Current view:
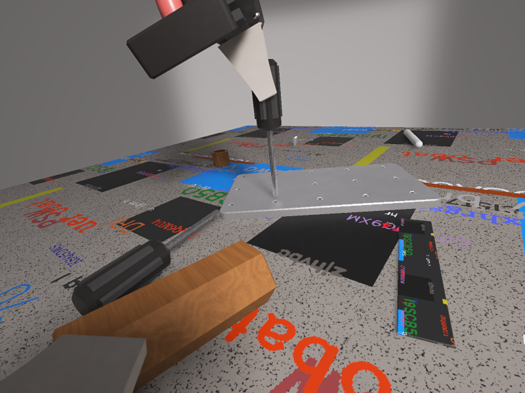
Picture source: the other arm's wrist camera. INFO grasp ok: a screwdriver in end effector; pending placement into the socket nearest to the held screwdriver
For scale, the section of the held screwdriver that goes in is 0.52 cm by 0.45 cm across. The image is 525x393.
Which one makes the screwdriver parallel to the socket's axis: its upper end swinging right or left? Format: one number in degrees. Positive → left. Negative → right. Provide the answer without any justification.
0
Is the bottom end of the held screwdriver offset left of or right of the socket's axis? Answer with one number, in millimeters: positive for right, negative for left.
1
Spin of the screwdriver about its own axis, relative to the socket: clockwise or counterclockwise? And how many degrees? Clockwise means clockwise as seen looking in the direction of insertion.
Can't tell exactly from this view: somewhere between 14 degrees clockwise and 73 degrees counterclockwise. A closer look or another angle would help.
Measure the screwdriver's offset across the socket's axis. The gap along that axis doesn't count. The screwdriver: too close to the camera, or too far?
Too far
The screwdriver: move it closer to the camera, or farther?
Closer
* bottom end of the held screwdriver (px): (275, 195)
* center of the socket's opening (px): (275, 201)
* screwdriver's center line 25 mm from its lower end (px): (273, 170)
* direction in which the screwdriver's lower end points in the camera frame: [0.09, 0.92, 0.39]
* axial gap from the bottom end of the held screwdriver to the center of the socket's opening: 3 mm
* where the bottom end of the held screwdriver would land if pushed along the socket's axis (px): (275, 197)
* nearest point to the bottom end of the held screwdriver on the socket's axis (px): (275, 198)
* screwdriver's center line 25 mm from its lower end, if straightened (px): (273, 170)
